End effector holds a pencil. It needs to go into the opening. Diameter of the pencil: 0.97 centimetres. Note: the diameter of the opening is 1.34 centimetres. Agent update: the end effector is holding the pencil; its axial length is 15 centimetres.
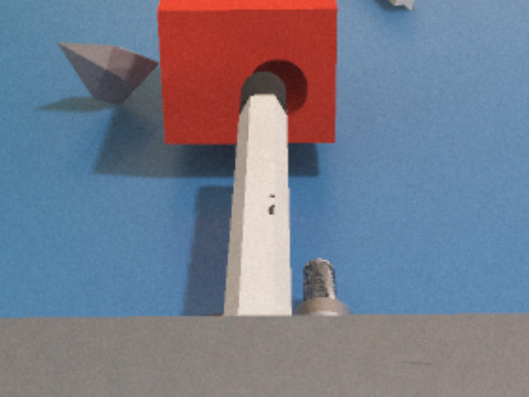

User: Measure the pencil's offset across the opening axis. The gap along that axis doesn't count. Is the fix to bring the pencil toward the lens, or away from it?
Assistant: Away from the lens, 1.5 mm.
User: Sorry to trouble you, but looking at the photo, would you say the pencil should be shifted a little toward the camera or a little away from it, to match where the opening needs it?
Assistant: away
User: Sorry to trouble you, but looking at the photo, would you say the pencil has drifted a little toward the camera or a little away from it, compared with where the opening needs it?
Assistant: toward
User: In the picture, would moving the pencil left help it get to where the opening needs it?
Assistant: No
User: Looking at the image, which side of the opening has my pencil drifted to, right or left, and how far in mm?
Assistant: Left, 3.1 mm
